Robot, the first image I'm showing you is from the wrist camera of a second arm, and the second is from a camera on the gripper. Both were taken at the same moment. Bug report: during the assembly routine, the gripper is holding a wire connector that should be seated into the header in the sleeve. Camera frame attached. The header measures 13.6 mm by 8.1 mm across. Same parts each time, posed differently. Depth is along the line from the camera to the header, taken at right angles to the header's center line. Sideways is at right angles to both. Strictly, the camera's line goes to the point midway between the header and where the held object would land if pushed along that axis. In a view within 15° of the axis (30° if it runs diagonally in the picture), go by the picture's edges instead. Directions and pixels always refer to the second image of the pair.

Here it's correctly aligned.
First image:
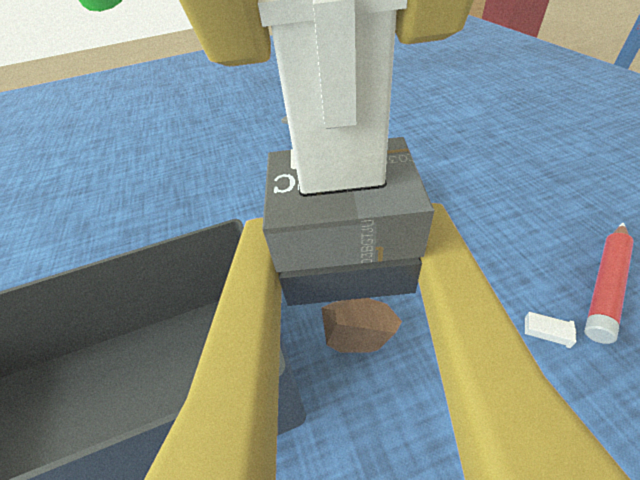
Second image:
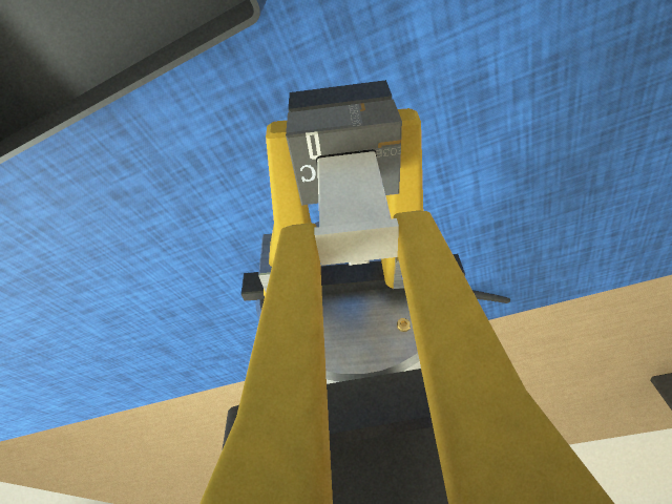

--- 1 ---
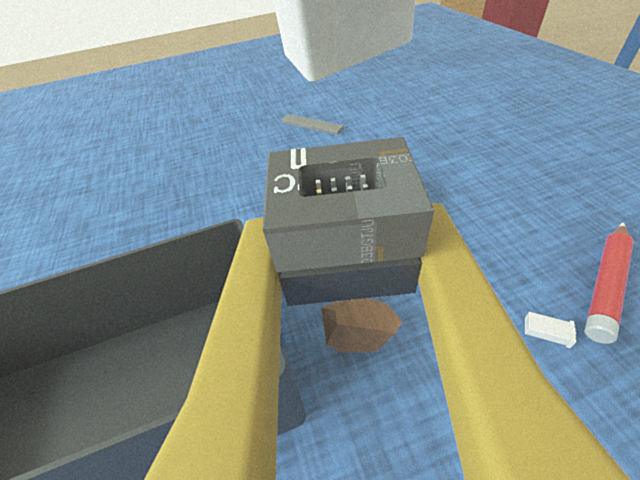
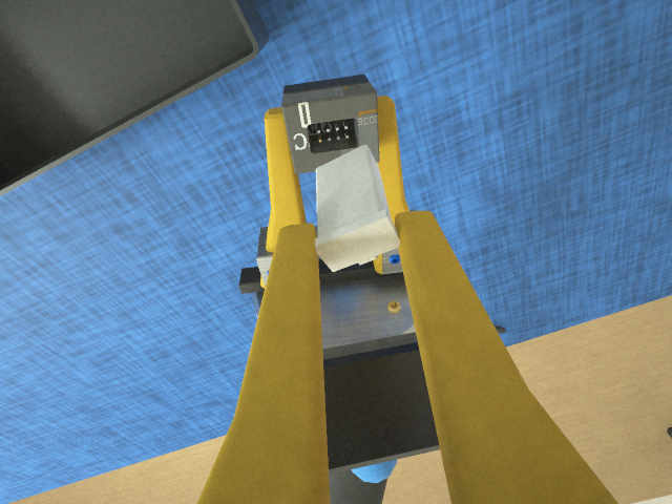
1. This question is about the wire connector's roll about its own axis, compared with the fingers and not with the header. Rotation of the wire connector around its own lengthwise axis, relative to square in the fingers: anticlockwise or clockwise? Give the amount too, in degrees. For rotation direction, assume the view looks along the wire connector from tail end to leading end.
anticlockwise, 22°
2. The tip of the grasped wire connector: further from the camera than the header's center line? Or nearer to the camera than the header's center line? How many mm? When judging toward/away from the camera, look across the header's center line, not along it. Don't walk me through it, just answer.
further, 1.2 mm
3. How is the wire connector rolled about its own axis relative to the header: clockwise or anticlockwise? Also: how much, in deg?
anticlockwise, 22°
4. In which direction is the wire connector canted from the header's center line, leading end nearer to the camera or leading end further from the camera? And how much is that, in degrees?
nearer, 9°
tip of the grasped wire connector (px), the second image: (347, 168)

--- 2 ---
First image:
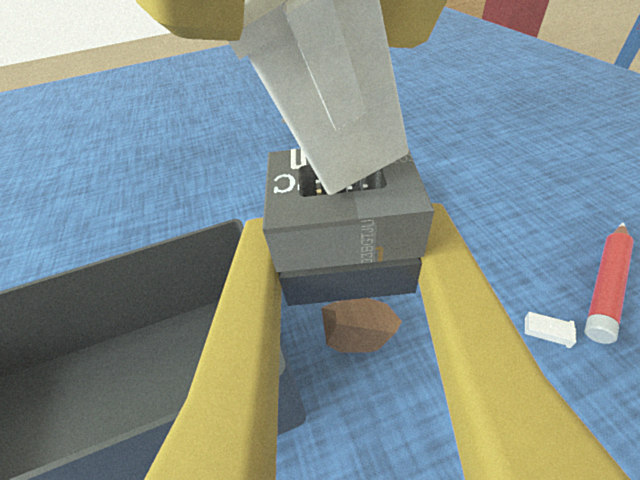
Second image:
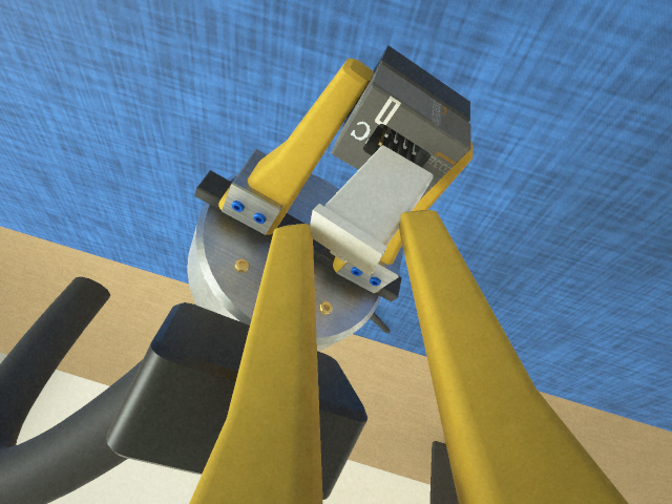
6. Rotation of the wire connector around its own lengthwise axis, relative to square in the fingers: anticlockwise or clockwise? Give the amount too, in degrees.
clockwise, 19°
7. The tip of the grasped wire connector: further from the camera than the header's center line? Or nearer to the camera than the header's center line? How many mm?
further, 2.2 mm
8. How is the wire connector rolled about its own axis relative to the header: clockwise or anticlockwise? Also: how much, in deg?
anticlockwise, 14°
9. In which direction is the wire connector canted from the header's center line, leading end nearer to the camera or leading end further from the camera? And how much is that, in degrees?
nearer, 3°
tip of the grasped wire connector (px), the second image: (402, 171)

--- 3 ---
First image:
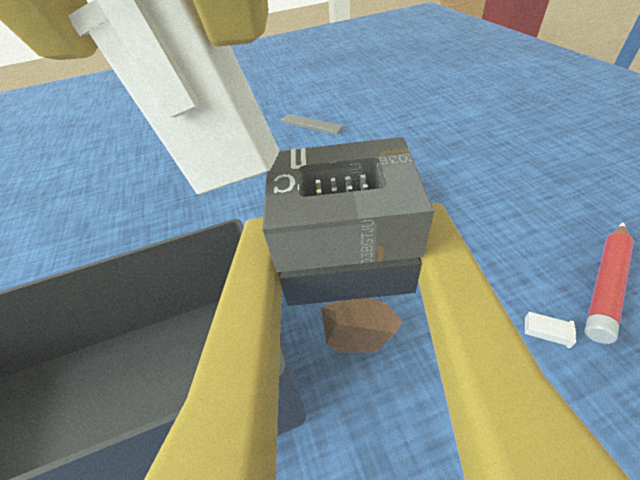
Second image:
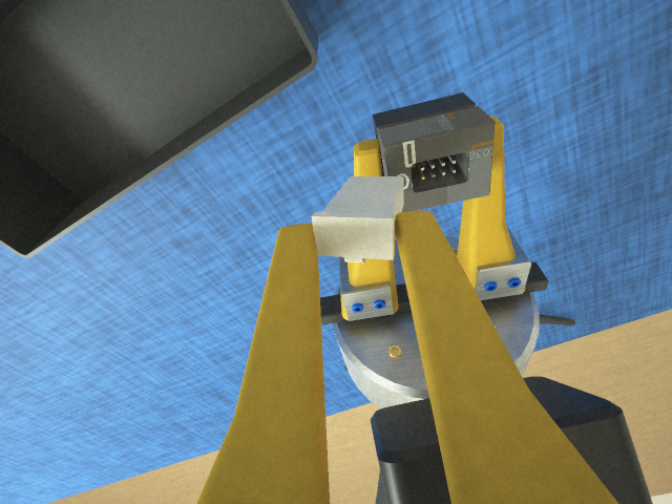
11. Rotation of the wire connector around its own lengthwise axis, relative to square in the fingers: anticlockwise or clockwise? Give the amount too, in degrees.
clockwise, 2°
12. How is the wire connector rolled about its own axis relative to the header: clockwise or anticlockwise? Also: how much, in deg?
clockwise, 6°
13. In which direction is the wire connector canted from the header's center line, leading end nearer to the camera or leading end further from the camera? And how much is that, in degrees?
further, 17°
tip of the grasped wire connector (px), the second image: (376, 191)
